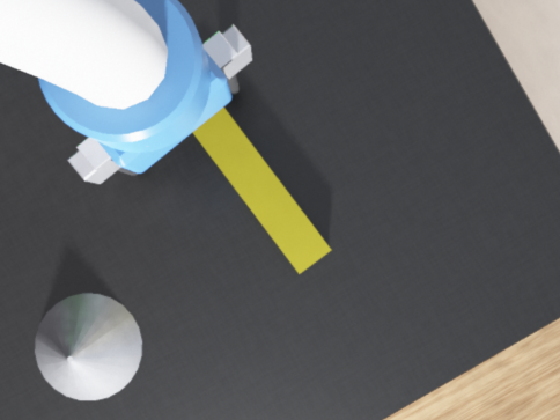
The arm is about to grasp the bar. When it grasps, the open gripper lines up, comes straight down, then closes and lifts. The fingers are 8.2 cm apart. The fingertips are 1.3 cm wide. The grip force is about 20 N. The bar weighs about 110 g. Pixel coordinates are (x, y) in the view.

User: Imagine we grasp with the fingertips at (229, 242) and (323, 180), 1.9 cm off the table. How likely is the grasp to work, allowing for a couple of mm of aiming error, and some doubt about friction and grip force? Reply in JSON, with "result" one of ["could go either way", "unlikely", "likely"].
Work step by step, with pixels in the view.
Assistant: Way in: clear.
The fingers overlap it by 0.8 cm from their tips.
Width at the pads: 2.9 cm
Once gripped, the pads press on it head-on.
Weight: about 110 g
Center of mass: (252, 178), 3.0 cm horizontally from the middle of where it's gripped
The pads can hold that.
Answer: {"result": "likely"}
